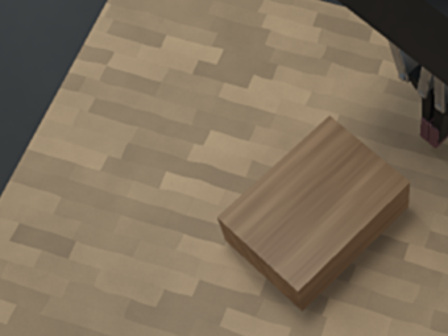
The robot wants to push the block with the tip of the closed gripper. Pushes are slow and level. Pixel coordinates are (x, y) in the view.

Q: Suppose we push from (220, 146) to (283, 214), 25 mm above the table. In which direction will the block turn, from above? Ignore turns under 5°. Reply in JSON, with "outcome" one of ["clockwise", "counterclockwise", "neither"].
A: {"outcome": "counterclockwise"}
